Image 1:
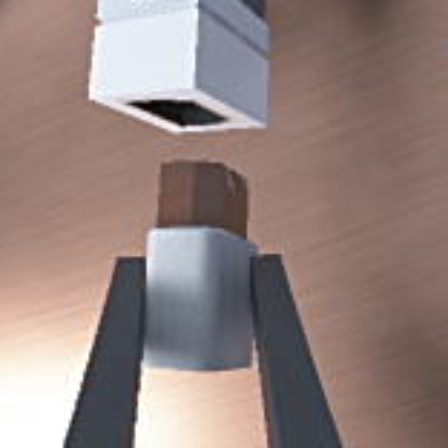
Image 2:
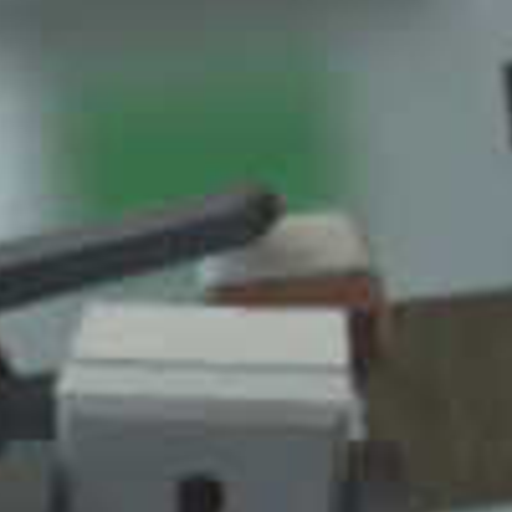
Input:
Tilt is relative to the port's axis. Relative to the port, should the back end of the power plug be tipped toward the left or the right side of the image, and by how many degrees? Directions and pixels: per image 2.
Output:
Toward the right side, 4.5 degrees

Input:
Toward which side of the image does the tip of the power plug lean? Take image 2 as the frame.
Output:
Right

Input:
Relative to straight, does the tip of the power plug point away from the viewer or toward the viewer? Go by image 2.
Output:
toward

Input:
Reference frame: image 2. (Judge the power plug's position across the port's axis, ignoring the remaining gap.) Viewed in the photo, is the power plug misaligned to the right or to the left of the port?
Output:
Right

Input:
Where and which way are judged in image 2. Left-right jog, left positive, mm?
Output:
10.8 mm

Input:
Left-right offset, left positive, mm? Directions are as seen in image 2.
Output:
-10.8 mm
